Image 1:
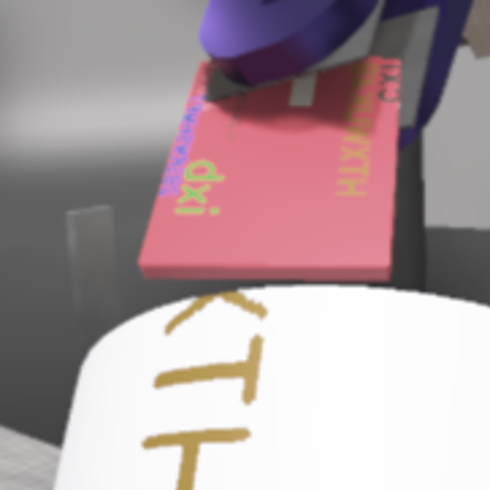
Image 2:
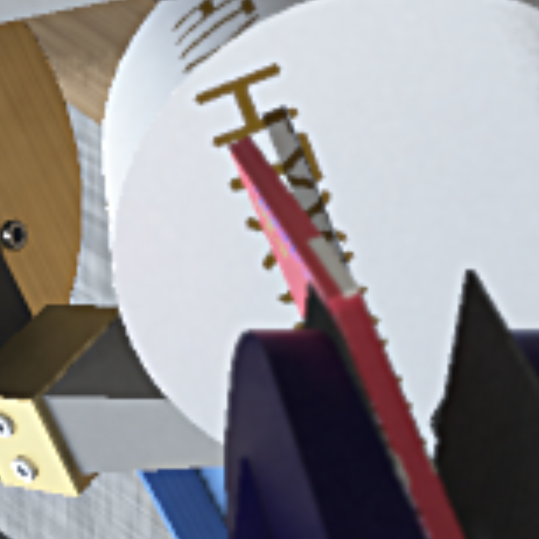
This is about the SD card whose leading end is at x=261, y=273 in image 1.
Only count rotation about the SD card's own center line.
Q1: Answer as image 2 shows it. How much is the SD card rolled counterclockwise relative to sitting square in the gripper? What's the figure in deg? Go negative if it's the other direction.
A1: 25

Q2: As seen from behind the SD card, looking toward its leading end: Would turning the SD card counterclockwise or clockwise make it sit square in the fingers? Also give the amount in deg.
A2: 25° clockwise

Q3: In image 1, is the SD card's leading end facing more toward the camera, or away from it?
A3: toward
